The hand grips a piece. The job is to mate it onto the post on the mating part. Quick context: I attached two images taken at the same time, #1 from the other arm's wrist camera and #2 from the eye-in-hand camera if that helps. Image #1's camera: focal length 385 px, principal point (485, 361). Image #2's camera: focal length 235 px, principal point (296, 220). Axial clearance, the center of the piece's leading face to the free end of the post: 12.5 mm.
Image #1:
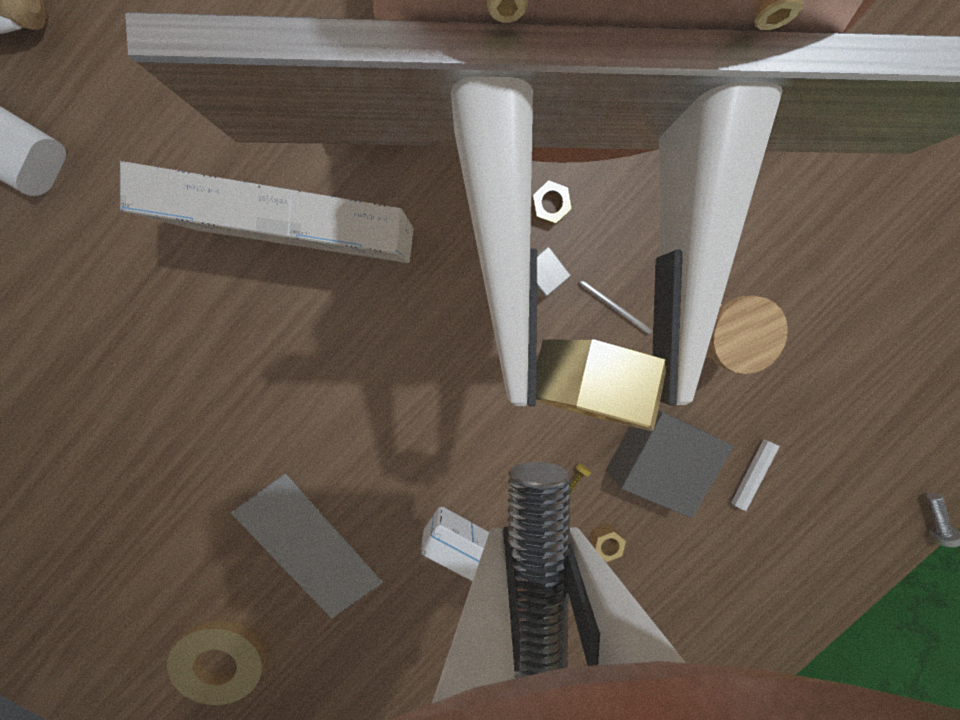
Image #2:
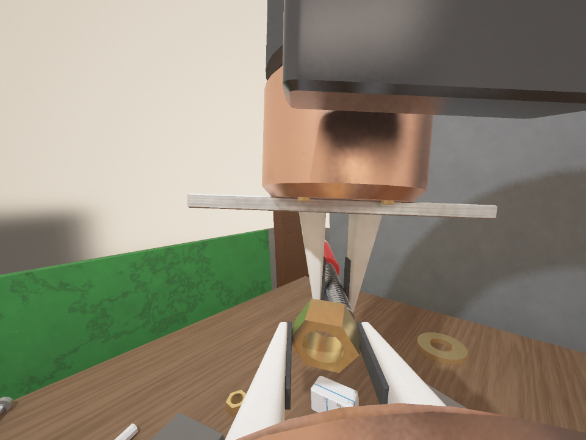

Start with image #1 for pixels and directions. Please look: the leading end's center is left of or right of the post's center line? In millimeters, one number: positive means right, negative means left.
9
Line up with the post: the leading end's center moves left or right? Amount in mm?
left, 9 mm
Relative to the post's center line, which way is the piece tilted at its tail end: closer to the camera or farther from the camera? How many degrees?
farther, 14 degrees
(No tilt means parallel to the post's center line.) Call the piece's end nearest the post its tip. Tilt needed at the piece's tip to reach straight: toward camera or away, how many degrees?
Away, 14°
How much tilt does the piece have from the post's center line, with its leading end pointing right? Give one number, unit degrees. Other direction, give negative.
-13
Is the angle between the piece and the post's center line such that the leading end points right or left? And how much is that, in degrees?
left, 13 degrees
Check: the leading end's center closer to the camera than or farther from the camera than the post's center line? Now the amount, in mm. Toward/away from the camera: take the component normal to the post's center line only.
closer, 5 mm
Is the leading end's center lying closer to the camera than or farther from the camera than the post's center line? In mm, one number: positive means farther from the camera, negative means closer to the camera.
-5
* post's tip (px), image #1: (539, 471)
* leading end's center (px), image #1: (591, 414)
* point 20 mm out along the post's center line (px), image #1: (540, 366)
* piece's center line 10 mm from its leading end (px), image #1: (604, 357)
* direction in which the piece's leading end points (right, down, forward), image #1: [-0.26, 0.96, -0.11]
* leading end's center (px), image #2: (327, 322)
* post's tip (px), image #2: (340, 319)
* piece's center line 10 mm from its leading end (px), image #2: (322, 346)
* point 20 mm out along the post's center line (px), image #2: (352, 357)
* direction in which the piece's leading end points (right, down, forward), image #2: [0.26, -0.36, 0.90]
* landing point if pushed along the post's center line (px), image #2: (322, 303)
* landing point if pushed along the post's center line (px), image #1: (589, 486)
